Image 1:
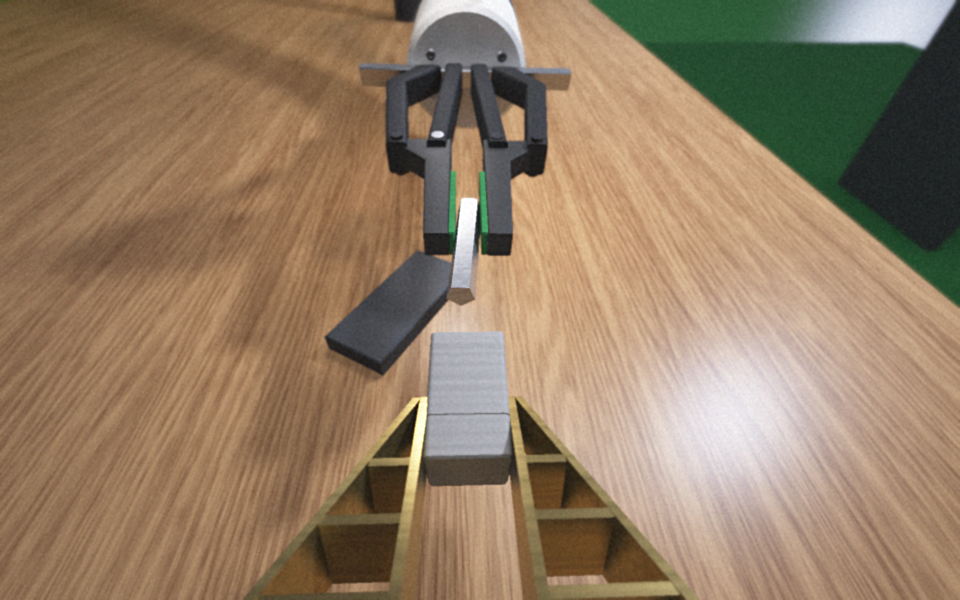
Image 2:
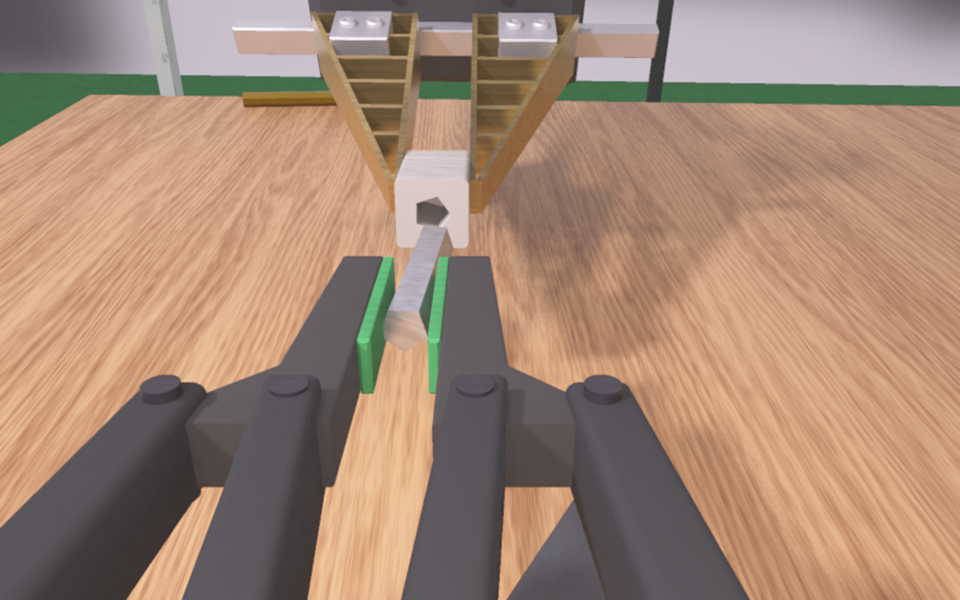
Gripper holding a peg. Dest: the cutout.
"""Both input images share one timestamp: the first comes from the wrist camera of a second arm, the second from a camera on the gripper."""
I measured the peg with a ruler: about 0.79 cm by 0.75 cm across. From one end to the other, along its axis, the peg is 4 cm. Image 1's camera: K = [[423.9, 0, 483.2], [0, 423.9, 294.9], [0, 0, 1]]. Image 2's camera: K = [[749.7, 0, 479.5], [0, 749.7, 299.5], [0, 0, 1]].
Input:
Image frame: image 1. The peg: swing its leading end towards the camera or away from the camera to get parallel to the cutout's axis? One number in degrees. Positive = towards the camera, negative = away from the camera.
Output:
-1
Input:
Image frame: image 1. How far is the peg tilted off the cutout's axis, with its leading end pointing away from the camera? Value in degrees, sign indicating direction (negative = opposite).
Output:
-1
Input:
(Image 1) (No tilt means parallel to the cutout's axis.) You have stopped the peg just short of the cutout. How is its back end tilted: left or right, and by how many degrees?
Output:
Right, 4°
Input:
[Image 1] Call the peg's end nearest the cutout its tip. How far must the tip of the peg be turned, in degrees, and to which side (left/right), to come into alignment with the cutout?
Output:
4 degrees, right
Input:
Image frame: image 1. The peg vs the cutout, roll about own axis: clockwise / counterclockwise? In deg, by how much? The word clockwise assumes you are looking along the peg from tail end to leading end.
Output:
clockwise, 19°
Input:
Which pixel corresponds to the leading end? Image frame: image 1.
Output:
(460, 296)
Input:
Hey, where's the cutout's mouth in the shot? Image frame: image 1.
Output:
(467, 352)
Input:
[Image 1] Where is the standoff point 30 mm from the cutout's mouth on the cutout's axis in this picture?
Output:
(466, 265)
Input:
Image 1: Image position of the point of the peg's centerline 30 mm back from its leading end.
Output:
(468, 226)
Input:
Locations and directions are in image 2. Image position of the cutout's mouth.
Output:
(431, 214)
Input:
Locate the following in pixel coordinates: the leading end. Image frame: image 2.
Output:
(435, 241)
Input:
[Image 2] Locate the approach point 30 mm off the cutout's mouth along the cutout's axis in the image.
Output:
(422, 262)
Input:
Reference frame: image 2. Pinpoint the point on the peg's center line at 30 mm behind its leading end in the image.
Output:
(413, 303)
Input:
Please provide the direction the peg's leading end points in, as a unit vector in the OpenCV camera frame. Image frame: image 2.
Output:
[0.07, -0.42, 0.90]
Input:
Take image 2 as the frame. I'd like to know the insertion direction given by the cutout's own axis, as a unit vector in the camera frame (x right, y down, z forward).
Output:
[0.00, -0.42, 0.91]
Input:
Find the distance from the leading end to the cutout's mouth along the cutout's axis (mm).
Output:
18.1 mm
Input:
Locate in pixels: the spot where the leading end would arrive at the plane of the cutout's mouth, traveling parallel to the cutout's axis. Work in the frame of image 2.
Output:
(439, 214)
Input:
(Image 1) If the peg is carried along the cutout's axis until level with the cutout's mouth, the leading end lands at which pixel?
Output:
(460, 352)
